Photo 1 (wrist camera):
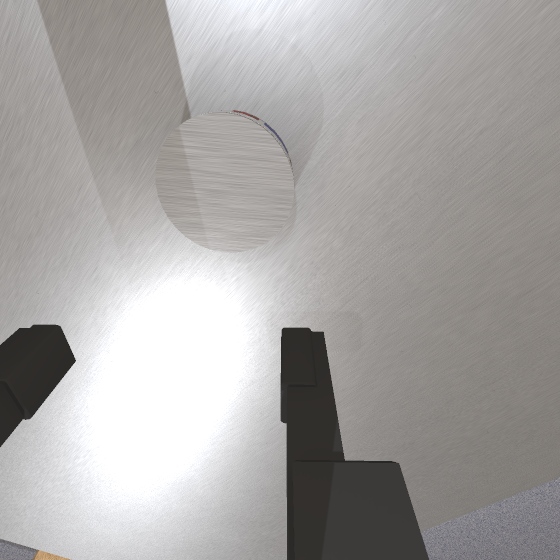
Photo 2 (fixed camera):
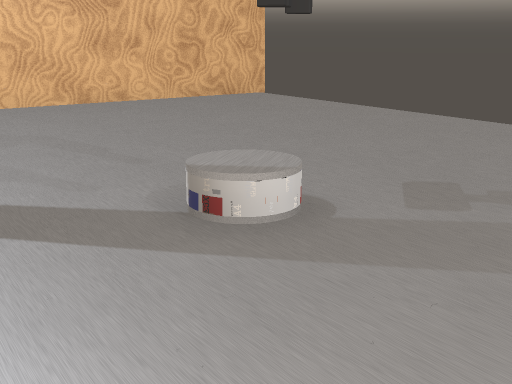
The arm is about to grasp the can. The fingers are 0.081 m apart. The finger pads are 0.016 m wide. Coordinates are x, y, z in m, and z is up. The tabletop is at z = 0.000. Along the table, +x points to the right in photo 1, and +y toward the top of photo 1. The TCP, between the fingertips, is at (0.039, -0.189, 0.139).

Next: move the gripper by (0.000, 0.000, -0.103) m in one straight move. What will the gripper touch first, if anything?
Nothing

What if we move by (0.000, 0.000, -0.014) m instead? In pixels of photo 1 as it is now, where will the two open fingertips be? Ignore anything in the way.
(89, 320) and (281, 322)

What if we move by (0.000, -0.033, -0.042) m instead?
(135, 336) and (281, 338)

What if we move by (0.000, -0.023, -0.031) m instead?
(121, 336) and (281, 338)

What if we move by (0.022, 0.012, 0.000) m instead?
(119, 319) and (342, 322)
